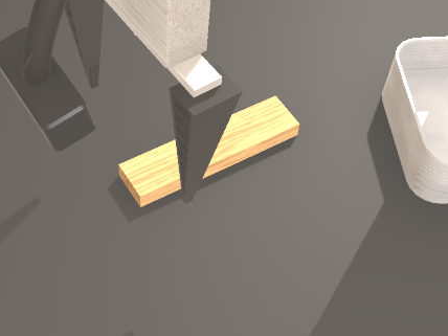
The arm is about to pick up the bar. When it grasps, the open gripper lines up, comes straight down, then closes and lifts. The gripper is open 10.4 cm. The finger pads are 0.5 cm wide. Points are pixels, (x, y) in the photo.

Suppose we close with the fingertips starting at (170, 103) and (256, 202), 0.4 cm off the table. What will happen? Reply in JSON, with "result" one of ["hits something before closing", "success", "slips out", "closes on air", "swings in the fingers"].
{"result": "success"}
